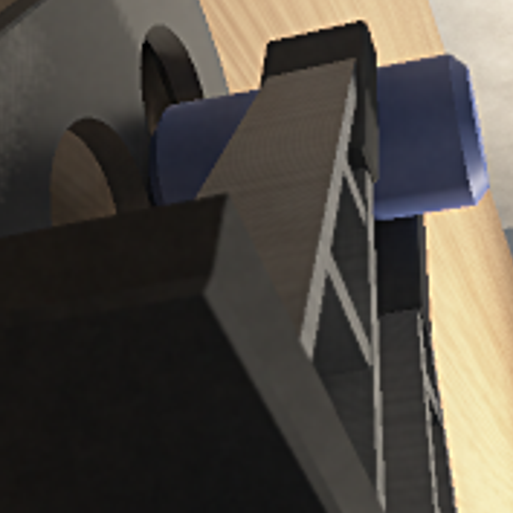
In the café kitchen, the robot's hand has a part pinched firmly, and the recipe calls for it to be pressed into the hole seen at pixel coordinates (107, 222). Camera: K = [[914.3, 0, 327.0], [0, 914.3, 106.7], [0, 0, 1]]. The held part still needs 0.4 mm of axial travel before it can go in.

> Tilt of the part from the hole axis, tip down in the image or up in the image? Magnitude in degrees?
2 degrees up
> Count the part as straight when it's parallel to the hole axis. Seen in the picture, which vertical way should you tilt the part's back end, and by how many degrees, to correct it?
Up, 2°
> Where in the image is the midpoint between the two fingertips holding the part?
(349, 126)
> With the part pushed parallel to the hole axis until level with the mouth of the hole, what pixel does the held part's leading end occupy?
(169, 178)
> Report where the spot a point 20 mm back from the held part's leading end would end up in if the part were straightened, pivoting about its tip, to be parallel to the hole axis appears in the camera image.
(309, 150)
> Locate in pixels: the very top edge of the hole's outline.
(88, 117)
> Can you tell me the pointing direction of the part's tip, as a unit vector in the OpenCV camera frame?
[-0.97, 0.17, 0.19]
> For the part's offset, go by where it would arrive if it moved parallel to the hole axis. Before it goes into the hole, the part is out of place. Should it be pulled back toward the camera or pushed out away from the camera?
Pulled back
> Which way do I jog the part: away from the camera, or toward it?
toward
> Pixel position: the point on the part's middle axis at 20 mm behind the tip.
(311, 154)
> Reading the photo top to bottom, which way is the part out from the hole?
Toward the top
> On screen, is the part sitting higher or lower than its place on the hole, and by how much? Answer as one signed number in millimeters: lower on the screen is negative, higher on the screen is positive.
+4 mm
